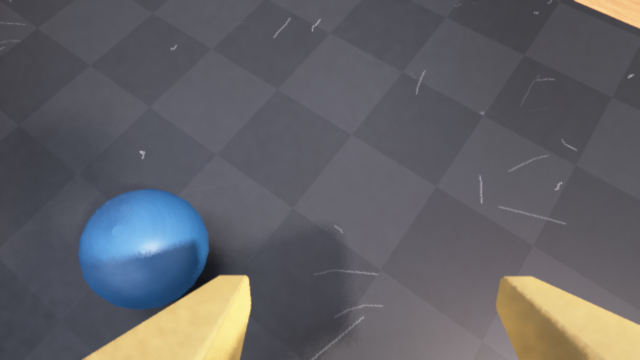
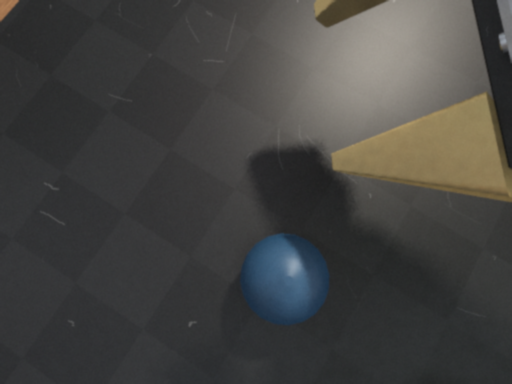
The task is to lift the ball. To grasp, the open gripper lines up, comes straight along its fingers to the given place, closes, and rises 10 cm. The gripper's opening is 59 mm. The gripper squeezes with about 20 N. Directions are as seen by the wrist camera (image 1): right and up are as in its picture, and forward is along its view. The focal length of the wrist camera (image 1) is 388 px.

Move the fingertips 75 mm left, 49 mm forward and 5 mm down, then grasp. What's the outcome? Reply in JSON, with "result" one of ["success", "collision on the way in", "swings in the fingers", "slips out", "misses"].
{"result": "success"}

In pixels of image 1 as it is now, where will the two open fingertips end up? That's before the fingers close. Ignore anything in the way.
(67, 266) and (227, 267)

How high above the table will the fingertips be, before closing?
20 mm

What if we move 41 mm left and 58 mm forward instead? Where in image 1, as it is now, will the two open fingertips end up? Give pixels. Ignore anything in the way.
(172, 248) and (323, 248)

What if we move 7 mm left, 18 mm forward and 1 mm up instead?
(237, 268) and (444, 269)

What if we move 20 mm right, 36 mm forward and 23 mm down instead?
(330, 329) and (510, 330)

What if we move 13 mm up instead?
(249, 238) and (498, 238)

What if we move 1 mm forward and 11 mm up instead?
(250, 245) and (496, 245)

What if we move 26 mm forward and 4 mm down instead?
(265, 280) and (458, 281)
